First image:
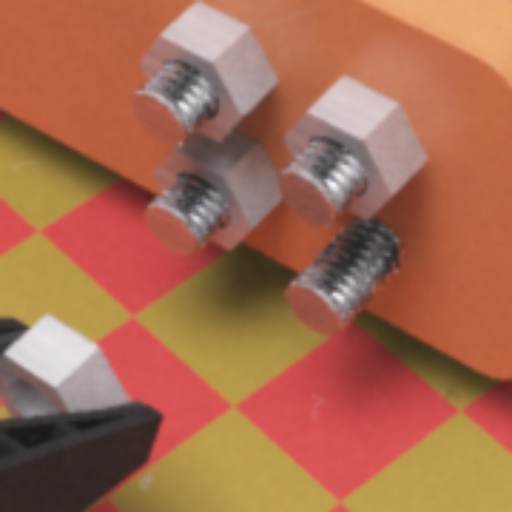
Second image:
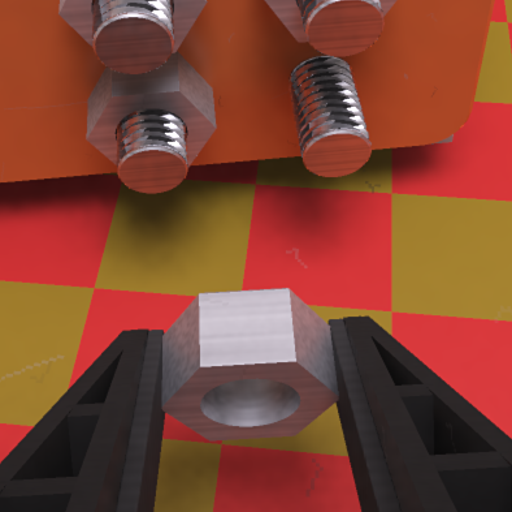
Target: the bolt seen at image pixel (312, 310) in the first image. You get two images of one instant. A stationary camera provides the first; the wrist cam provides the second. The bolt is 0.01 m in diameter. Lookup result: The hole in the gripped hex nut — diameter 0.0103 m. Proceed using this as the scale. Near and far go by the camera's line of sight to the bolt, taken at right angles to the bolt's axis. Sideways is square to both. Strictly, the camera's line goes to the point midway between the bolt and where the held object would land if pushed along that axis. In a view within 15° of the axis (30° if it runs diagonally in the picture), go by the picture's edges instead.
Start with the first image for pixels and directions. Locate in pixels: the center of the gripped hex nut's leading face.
(80, 367)
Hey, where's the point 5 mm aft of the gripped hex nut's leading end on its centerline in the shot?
(54, 391)
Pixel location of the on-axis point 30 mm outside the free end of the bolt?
(175, 454)
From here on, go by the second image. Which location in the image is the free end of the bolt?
(337, 155)
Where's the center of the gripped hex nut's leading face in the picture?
(246, 330)
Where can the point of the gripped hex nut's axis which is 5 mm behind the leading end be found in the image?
(248, 372)
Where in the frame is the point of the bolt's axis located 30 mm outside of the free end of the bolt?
(379, 350)
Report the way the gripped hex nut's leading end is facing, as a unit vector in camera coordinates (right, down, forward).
[-0.05, -0.71, 0.70]
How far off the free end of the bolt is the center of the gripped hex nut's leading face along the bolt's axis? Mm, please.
30.3 mm
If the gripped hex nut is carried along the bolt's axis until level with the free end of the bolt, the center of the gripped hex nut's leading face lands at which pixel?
(224, 127)
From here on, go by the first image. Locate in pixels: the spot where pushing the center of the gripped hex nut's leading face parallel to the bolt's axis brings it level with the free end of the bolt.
(223, 227)
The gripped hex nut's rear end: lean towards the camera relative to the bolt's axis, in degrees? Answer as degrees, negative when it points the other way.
-1.3
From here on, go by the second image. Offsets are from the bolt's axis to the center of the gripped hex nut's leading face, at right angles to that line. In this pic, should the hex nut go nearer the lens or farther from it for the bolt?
Farther
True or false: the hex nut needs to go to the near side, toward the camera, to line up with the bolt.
False
